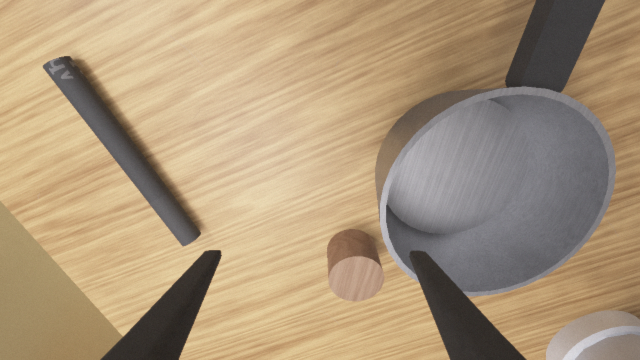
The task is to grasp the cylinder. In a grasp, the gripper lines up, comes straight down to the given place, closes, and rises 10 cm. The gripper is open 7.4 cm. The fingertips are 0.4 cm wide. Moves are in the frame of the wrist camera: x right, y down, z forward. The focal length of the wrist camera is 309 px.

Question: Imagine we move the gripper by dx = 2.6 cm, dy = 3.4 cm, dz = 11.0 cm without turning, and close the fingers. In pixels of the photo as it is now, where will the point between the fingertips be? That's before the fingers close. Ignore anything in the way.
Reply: (352, 264)

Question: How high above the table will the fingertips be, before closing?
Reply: 2.0 cm

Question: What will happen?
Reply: It's held firmly, and lifts cleanly.
